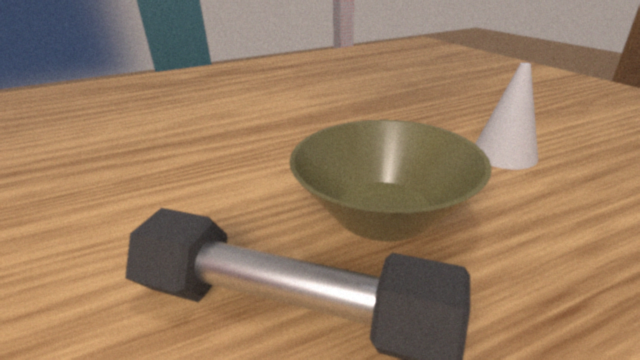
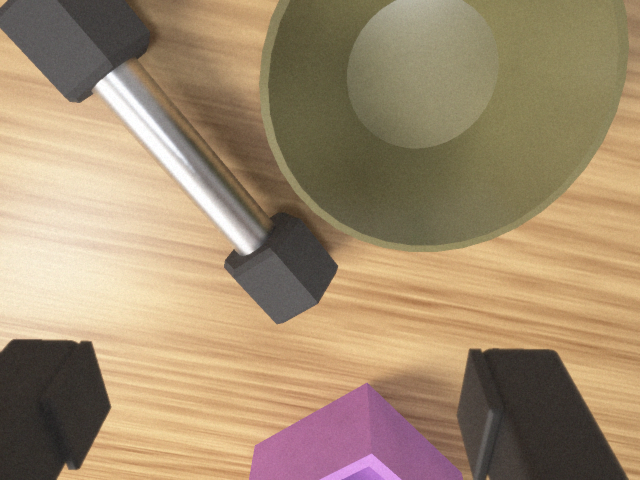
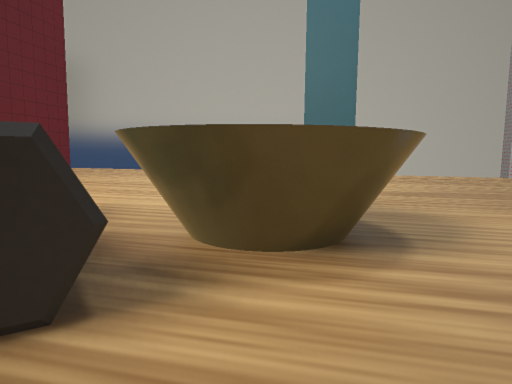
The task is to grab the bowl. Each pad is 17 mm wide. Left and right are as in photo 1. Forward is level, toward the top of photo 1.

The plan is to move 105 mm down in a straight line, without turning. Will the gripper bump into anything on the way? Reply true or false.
false
